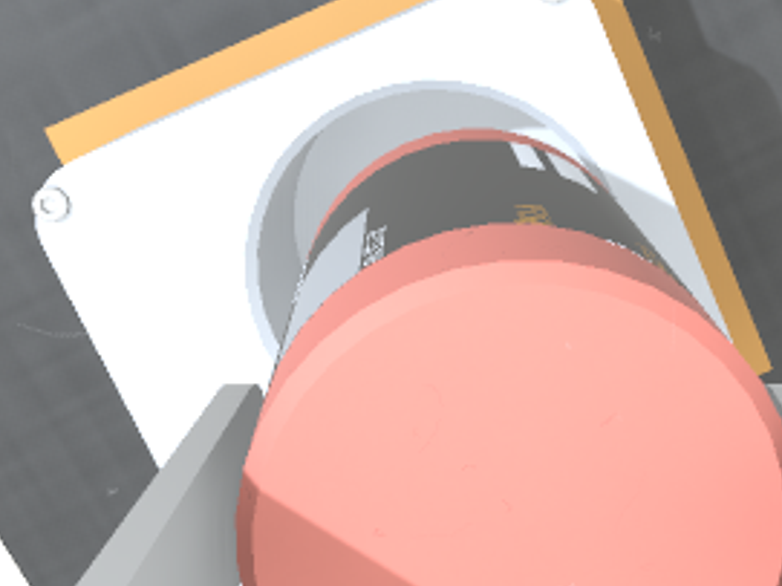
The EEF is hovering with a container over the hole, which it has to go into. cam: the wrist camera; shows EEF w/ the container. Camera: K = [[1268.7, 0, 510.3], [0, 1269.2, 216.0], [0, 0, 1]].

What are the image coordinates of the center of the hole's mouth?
(437, 272)
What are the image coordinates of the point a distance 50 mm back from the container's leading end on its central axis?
(493, 389)
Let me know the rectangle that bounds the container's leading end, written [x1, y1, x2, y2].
[316, 138, 629, 441]
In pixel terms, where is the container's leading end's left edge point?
(317, 272)
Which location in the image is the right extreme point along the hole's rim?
(615, 300)
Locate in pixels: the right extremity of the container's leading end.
(627, 314)
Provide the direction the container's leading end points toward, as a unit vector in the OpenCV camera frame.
[-0.08, -0.21, 0.97]
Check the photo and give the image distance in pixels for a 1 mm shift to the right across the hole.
5.4
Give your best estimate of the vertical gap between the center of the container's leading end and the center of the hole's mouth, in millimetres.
6.7 mm
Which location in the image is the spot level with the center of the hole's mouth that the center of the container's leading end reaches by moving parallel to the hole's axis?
(475, 284)
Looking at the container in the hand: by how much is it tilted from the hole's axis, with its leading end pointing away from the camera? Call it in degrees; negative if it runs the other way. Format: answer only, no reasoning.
+1
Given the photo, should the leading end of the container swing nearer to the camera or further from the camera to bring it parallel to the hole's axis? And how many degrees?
nearer, 1°
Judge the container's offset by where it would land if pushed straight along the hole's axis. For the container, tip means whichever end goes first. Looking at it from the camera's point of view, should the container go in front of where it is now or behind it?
front
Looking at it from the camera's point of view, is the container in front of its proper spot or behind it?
behind
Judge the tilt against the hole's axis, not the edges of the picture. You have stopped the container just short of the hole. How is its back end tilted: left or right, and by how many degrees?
Right, 5°
